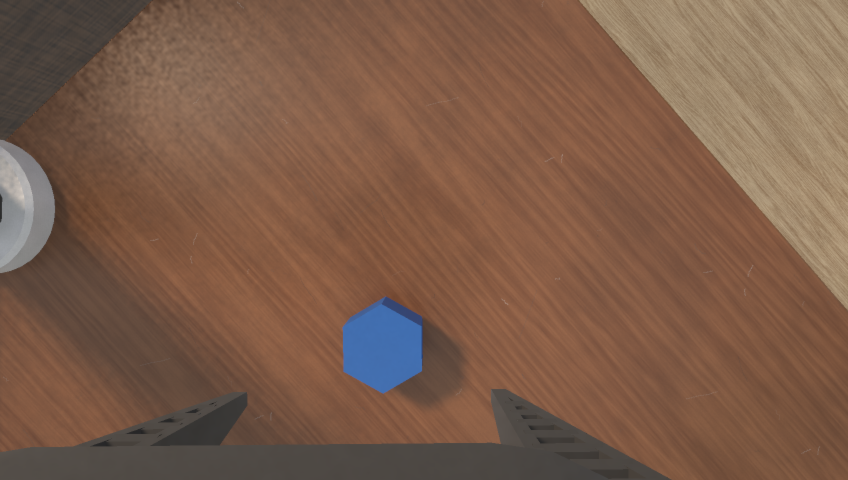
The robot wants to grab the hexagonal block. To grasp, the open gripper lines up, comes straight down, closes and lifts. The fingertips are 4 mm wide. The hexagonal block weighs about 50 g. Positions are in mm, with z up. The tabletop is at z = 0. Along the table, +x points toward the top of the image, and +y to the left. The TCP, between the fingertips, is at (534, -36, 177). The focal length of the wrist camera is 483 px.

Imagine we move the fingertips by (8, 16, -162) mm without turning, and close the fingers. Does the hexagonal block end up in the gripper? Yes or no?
No
